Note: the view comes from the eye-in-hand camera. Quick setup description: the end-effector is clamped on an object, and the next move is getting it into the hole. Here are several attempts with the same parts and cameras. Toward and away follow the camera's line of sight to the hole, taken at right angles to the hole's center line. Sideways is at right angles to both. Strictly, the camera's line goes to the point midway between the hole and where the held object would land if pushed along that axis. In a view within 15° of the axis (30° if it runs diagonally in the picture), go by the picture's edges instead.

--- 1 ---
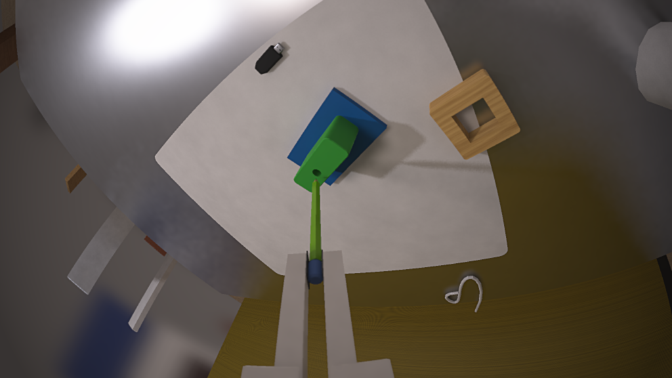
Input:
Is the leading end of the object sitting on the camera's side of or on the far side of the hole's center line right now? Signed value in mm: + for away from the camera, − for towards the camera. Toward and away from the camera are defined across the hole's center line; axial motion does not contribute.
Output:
3
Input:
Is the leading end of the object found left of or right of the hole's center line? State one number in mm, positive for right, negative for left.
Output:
2
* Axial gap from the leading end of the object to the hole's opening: 4 mm

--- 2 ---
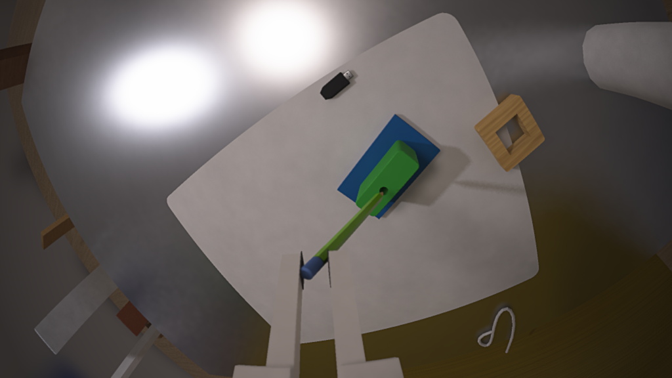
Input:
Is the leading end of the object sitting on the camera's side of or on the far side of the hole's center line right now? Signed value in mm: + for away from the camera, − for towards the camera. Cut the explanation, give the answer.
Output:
-3
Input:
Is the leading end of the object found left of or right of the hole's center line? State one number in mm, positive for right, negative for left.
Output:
-1
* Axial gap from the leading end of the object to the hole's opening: 9 mm
